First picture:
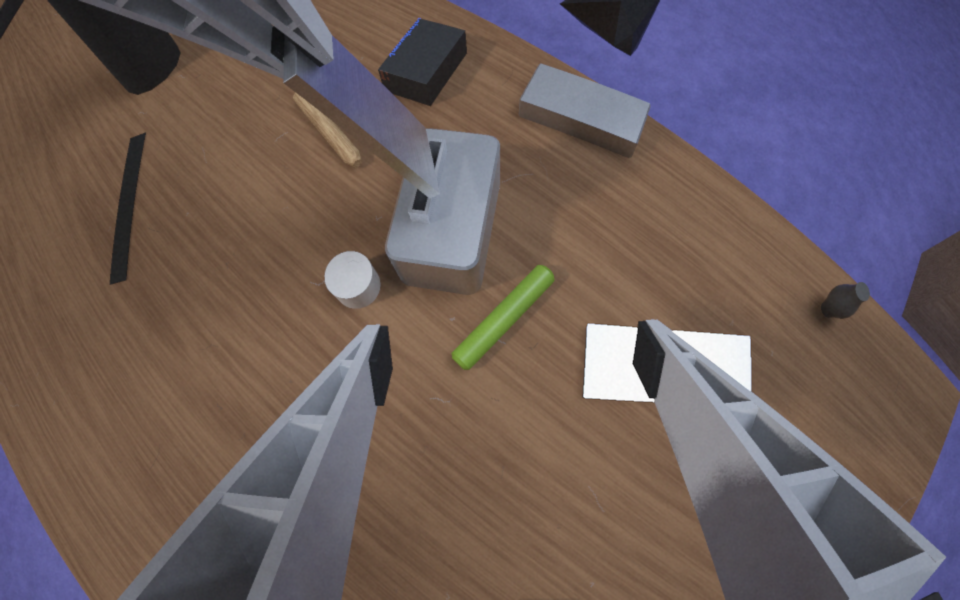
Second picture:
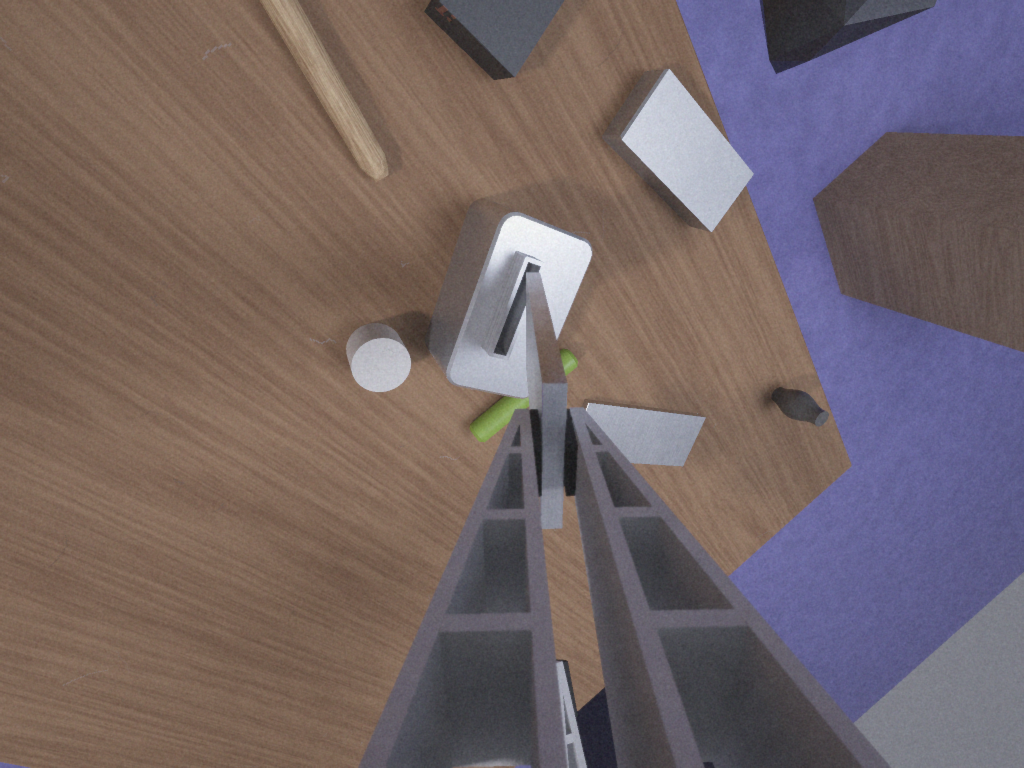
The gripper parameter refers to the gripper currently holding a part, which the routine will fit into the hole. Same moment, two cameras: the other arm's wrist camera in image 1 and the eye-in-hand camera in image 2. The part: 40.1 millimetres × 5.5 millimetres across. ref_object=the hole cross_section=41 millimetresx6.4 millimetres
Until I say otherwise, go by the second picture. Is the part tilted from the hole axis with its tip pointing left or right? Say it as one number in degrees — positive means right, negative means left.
21
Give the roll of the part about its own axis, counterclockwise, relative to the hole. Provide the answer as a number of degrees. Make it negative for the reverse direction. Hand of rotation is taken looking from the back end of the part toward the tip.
23
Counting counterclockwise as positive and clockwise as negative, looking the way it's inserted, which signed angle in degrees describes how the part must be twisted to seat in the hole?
-23°
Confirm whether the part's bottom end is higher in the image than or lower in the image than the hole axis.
Lower
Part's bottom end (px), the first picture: [427, 161]
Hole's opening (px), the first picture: [427, 174]
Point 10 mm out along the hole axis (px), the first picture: [424, 164]
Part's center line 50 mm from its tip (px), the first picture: [369, 109]
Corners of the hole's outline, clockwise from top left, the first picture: [429, 140], [441, 142], [424, 211], [411, 209]
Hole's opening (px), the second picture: [516, 310]
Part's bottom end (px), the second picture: [532, 321]
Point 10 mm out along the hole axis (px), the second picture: [526, 318]
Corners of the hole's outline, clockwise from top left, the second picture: [528, 261], [541, 266], [506, 356], [493, 353]
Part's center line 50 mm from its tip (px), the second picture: [540, 373]
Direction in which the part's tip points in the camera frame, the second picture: [-0.01, -0.43, 0.90]
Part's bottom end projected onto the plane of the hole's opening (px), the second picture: [520, 311]
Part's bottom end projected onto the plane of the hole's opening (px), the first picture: [430, 175]
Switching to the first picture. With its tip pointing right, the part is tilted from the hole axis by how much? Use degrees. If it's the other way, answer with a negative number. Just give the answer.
21
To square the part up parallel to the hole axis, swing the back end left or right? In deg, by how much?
Right, 21°
